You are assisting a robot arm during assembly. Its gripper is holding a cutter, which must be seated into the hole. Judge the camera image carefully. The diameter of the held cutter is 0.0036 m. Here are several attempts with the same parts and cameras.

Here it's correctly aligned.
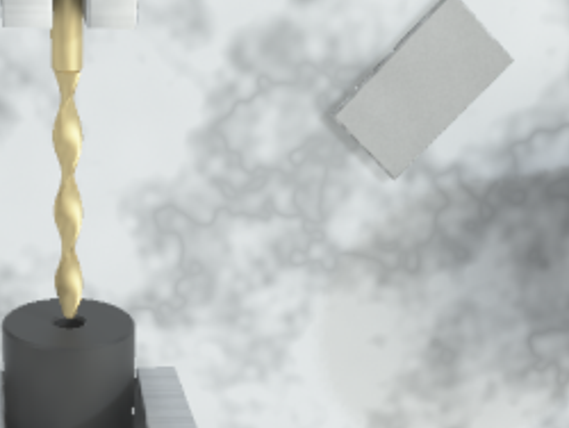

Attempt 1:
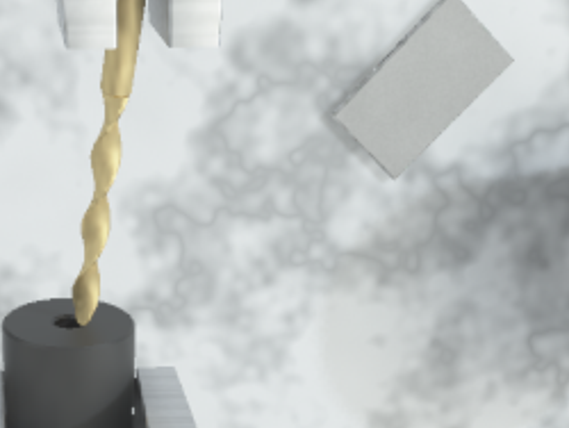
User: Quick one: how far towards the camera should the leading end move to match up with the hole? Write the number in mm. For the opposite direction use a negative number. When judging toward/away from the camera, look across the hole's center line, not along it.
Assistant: 0

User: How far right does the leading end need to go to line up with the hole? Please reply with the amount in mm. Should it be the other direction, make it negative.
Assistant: -2

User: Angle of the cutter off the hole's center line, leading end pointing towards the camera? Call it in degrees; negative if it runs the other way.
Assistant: -9

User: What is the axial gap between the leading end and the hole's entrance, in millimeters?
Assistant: 0

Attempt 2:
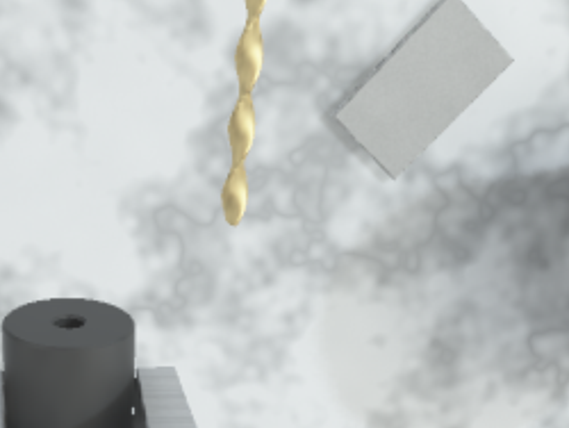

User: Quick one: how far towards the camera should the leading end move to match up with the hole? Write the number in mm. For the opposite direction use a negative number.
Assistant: 17

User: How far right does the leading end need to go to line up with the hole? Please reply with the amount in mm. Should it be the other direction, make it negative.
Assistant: -21

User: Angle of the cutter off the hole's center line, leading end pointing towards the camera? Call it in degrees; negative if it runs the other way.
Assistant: -2

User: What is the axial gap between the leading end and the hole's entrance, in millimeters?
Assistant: 9

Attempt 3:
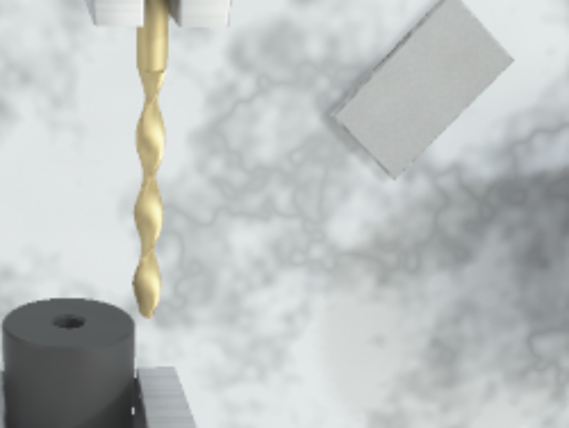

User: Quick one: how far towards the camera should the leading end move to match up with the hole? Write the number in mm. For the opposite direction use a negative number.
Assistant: -1

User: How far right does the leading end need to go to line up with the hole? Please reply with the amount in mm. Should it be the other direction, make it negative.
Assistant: -10

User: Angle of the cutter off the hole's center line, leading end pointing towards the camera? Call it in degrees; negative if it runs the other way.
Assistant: 0

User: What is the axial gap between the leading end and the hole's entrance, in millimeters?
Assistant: 2
